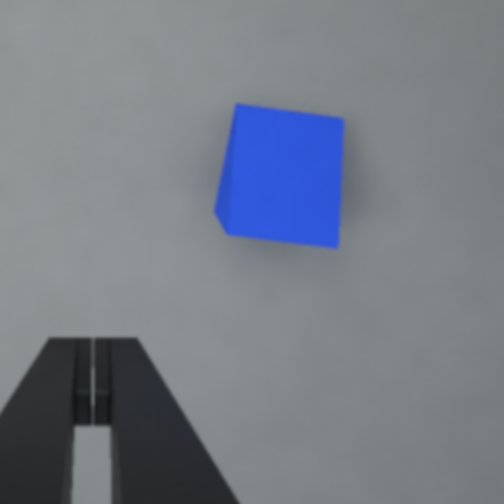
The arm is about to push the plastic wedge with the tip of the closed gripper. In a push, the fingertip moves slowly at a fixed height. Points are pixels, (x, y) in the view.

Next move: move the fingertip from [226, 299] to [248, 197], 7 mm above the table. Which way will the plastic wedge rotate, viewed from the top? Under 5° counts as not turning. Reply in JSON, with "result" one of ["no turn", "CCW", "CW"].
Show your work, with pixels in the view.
In the view, it goes mostly up.
The center of mass is at [279, 186].
The push's line passes left of the center of mass.
Pushing up, left of the center of mass, turns it clockwise.
Answer: {"result": "CW"}
